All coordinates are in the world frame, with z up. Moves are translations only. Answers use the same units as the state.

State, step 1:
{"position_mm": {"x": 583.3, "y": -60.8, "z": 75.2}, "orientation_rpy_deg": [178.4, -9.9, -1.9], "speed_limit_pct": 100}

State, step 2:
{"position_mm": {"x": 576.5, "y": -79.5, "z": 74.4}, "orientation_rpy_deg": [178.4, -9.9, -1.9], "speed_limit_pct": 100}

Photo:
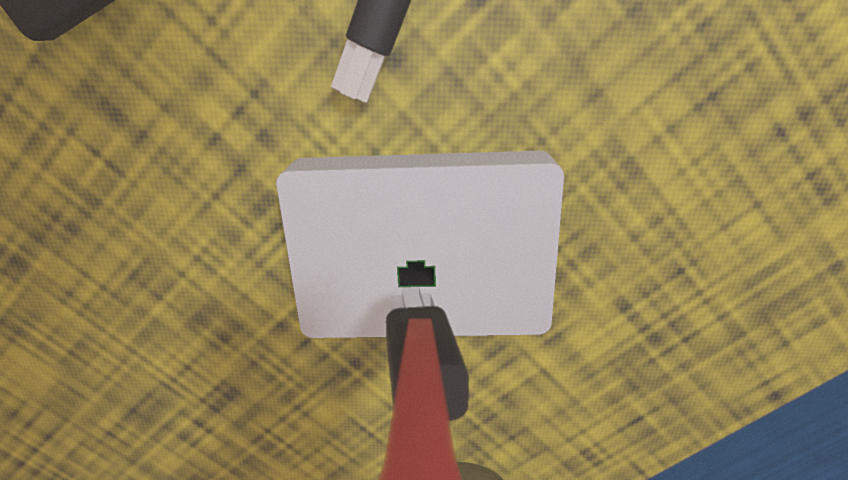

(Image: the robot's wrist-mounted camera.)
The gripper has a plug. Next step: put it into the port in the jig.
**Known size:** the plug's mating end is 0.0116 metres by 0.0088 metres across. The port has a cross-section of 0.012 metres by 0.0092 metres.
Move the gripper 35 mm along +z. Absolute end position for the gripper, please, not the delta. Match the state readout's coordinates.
{"x": 576.5, "y": -79.5, "z": 109.4}
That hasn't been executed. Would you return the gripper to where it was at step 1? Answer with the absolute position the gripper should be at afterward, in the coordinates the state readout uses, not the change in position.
{"x": 583.3, "y": -60.8, "z": 75.2}
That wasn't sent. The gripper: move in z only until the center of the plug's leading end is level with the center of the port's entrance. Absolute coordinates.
{"x": 576.5, "y": -79.5, "z": 47.6}
